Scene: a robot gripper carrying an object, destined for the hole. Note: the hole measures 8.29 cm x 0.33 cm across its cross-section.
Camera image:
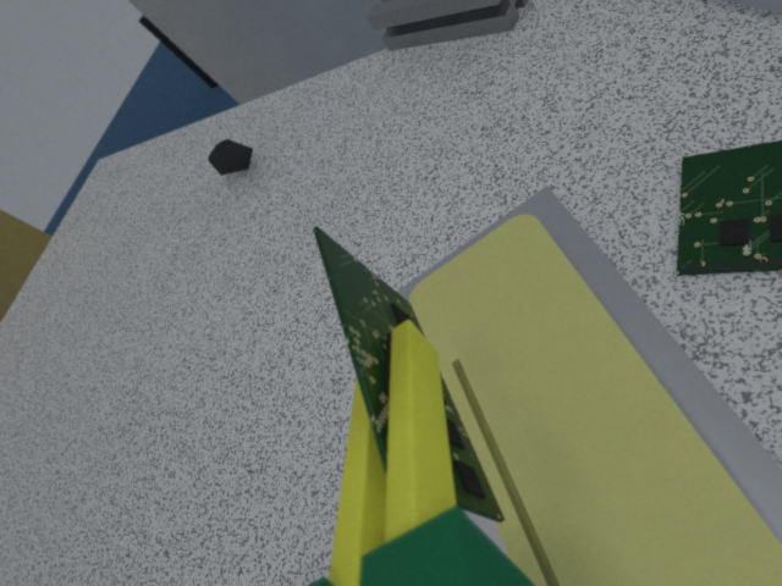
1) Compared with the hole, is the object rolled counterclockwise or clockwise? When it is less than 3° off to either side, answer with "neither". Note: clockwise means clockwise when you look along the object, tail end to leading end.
neither
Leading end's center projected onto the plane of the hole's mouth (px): (479, 415)
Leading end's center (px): (448, 394)
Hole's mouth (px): (499, 461)
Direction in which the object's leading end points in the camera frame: [0.56, 0.45, 0.69]
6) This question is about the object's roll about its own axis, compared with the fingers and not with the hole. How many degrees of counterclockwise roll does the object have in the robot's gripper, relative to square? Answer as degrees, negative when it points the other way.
1
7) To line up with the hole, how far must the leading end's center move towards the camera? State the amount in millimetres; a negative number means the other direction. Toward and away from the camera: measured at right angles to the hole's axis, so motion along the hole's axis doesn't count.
14.6
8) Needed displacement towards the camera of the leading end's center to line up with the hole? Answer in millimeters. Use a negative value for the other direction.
14.6
